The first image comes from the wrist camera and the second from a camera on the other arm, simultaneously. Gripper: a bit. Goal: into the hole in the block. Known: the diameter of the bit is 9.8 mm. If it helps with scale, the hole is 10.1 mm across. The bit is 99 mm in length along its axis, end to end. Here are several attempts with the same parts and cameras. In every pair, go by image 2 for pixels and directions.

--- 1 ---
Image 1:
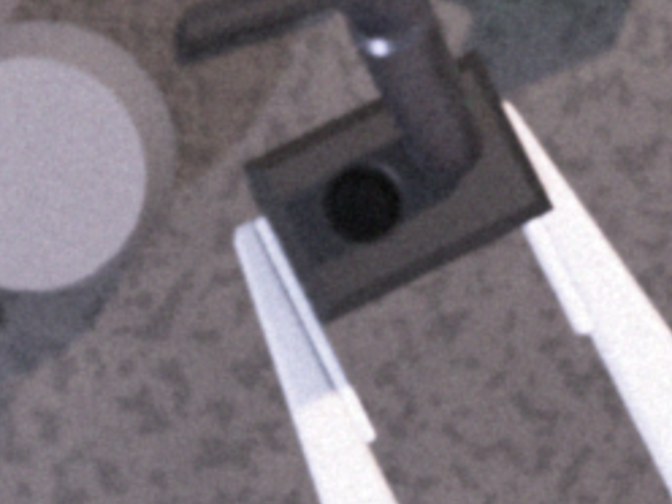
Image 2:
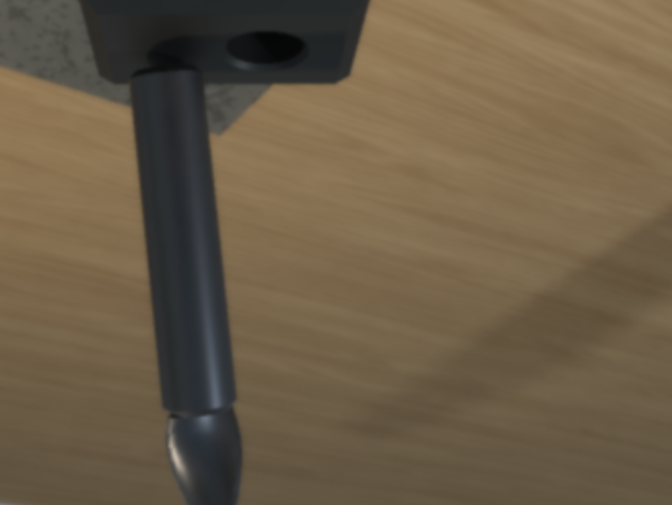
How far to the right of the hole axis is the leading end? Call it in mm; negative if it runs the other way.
-13
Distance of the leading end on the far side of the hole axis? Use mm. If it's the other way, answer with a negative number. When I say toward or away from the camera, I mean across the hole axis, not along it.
2
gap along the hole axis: 2 mm

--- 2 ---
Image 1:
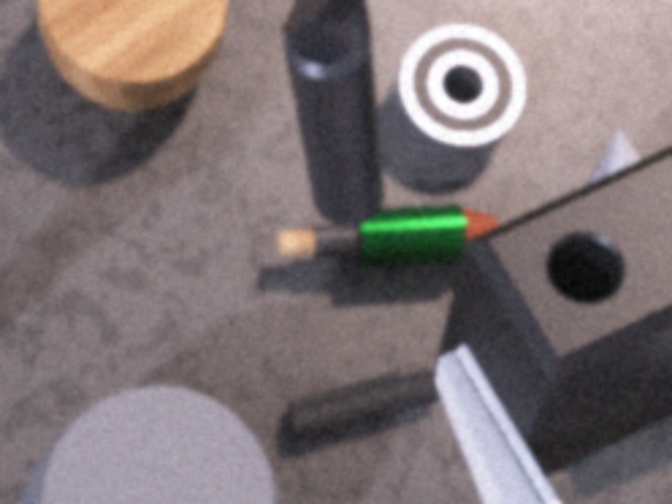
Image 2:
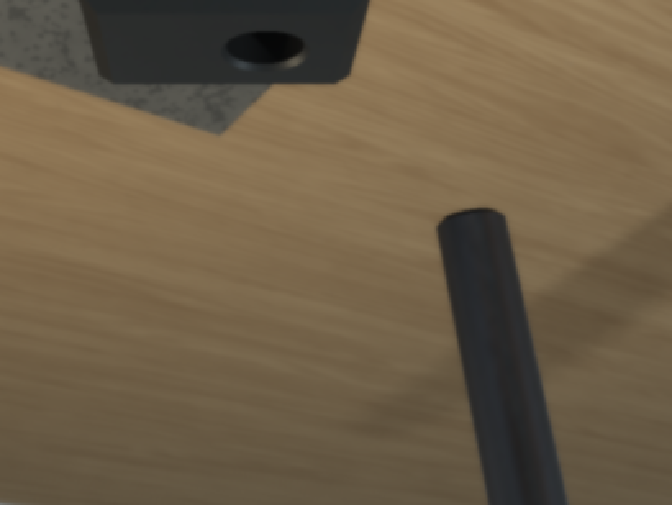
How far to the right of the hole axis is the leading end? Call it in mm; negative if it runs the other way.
26
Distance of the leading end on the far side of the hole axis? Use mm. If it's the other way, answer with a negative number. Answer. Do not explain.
23
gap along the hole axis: 17 mm

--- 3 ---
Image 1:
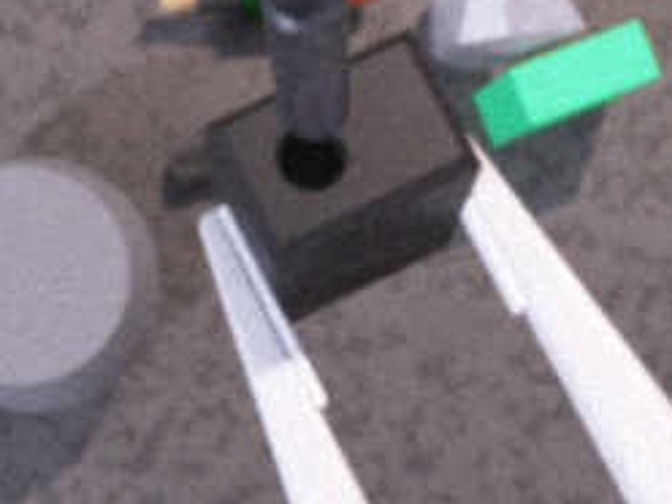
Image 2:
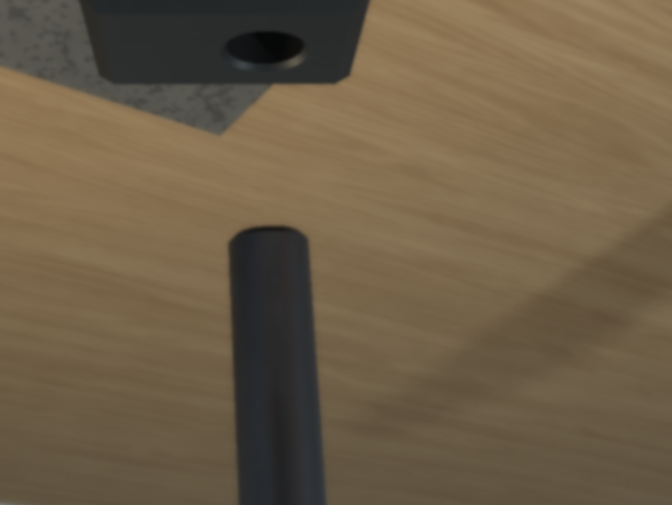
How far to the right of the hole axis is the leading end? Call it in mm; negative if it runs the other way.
0
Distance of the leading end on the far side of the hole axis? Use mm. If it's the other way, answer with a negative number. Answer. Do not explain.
0
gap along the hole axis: 25 mm

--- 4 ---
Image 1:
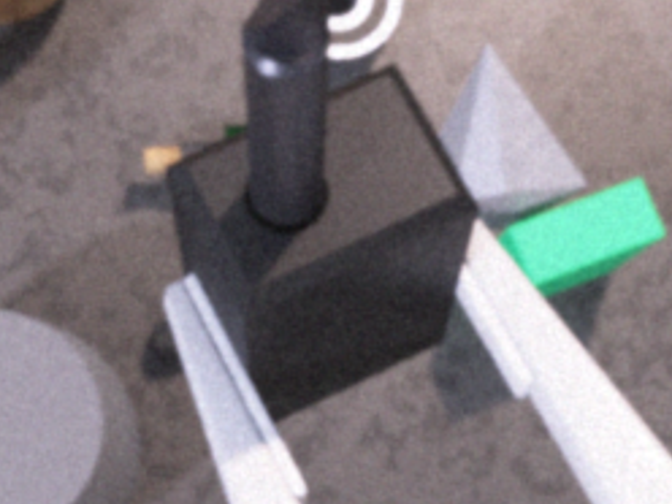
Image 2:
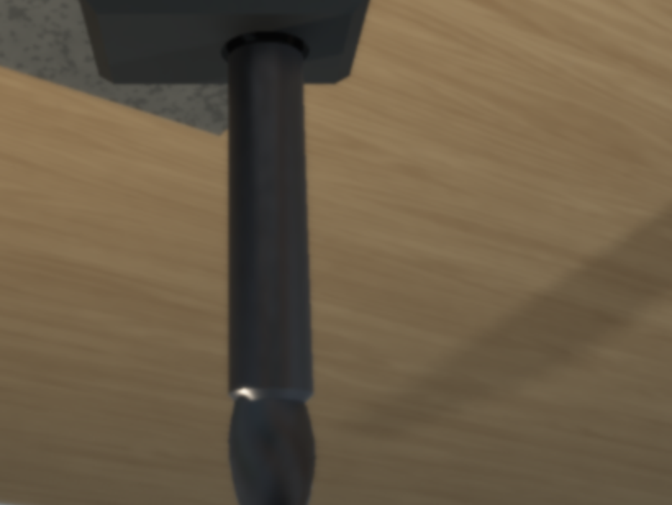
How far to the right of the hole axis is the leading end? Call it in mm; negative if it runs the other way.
0
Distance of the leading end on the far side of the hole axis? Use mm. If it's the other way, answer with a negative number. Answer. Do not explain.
0
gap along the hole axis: 0 mm
